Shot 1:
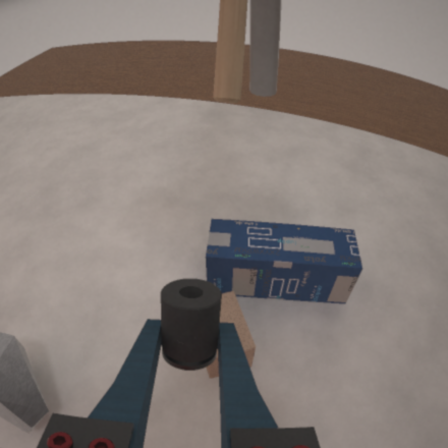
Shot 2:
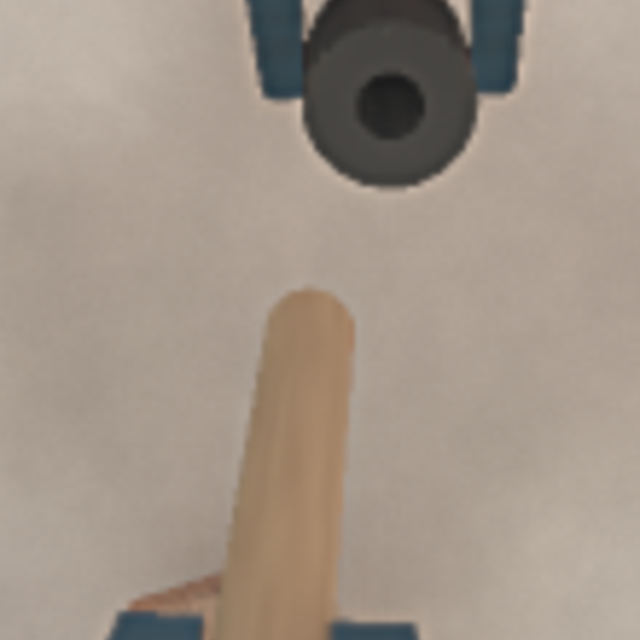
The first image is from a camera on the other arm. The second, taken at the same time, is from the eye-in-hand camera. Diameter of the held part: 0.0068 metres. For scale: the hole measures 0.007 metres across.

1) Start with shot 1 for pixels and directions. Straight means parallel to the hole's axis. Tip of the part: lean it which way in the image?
Right
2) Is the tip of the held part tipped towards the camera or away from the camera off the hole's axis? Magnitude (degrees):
0.7° towards
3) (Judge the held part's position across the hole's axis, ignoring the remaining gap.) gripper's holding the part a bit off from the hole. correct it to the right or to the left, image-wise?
to the left
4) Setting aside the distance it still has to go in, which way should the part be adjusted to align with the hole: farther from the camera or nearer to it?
Nearer
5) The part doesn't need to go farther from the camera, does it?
No, it doesn't.
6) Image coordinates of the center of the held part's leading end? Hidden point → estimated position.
x=226, y=102
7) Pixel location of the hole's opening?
x=191, y=292
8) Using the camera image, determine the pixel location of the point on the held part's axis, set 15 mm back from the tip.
x=230, y=44
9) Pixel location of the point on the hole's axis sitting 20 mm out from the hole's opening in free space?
x=193, y=226
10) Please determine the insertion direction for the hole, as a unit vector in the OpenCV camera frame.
[-0.03, 0.89, 0.46]
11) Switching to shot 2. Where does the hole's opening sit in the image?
x=390, y=106
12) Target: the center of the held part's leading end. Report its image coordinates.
x=310, y=325
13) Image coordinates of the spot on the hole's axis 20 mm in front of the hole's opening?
x=394, y=167
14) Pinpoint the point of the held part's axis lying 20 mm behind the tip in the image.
x=296, y=443
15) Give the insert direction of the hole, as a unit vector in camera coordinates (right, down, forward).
[0.03, -0.39, 0.92]
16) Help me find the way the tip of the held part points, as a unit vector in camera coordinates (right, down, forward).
[0.06, -0.40, 0.91]
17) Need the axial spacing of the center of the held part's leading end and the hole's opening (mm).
52
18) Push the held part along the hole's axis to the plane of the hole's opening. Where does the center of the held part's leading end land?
x=320, y=126
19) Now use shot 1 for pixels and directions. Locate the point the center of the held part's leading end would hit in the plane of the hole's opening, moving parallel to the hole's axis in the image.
x=215, y=289
